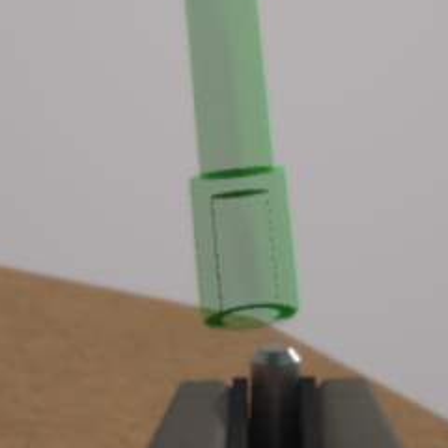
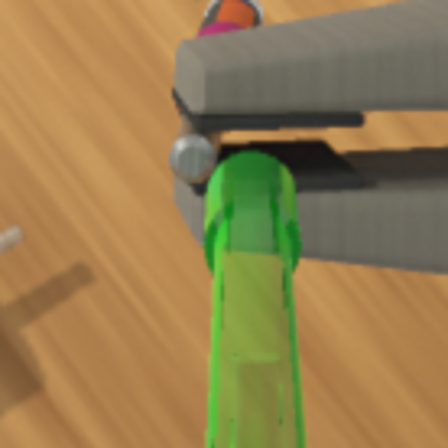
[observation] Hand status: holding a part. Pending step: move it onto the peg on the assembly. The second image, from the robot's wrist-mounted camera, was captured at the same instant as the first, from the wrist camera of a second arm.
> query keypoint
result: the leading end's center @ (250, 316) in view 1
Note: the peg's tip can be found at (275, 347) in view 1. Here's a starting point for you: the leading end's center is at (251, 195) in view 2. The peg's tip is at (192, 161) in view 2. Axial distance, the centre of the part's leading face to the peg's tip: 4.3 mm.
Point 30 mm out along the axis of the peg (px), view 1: (276, 44)
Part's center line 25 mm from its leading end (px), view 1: (225, 47)
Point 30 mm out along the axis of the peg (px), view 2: (167, 242)
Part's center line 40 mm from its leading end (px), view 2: (255, 389)
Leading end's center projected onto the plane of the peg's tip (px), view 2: (252, 185)
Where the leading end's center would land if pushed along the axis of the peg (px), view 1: (250, 366)
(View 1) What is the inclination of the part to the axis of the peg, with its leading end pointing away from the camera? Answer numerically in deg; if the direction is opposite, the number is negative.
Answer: 2
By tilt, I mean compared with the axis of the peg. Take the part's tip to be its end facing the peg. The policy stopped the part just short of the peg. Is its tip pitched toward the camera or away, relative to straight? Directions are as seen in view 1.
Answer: Its tip is pitched away from the camera.
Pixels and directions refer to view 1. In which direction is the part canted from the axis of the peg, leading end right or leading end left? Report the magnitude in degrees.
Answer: Right, 6°
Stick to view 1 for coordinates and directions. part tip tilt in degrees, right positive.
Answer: 6
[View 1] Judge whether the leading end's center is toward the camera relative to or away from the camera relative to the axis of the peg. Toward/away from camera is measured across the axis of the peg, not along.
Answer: Toward
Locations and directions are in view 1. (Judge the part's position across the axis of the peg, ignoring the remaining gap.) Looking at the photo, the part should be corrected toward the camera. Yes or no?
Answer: No
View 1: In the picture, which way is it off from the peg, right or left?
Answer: left
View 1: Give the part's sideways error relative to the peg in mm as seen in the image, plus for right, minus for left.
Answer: -2 mm
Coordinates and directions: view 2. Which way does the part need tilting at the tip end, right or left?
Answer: Right
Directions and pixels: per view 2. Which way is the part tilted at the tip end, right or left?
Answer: Left
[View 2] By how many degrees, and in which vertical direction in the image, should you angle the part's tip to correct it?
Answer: 6° down
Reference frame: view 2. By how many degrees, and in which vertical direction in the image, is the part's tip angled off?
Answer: 6° up
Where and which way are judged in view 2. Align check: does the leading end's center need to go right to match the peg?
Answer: No
